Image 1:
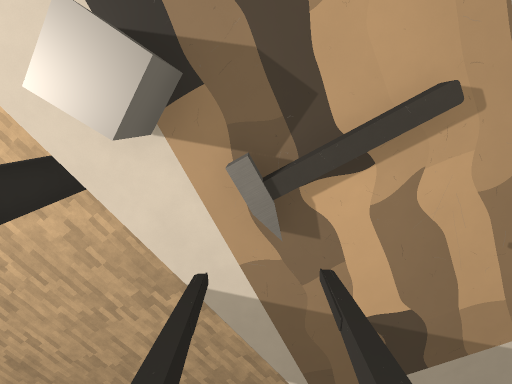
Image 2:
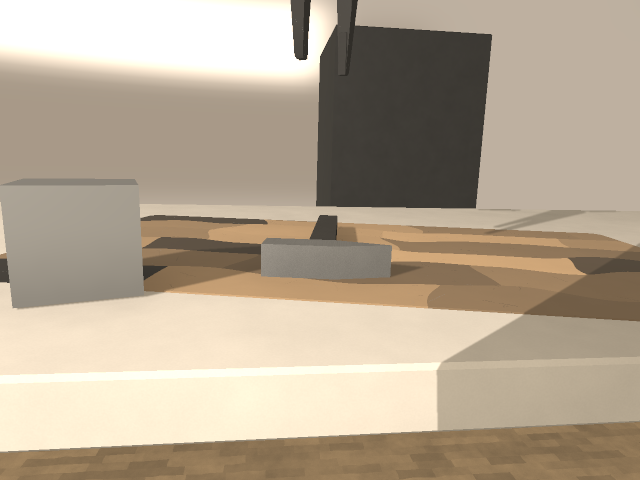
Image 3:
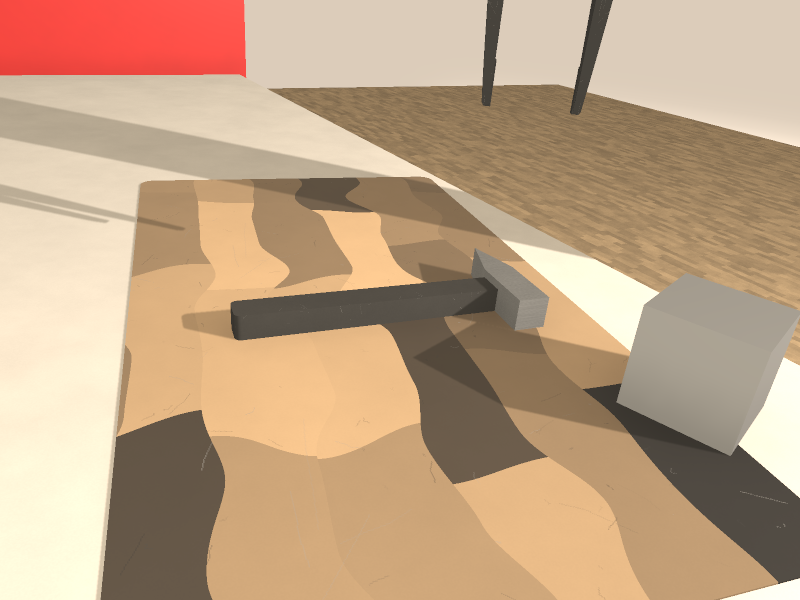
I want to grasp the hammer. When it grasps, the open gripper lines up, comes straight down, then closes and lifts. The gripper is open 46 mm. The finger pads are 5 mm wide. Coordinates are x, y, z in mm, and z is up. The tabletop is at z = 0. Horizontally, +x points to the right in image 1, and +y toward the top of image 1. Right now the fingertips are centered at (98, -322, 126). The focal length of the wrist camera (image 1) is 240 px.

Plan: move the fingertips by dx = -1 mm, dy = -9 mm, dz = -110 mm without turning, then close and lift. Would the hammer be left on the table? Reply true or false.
false

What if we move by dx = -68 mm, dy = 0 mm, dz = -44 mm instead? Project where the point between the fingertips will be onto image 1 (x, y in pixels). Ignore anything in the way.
(146, 228)
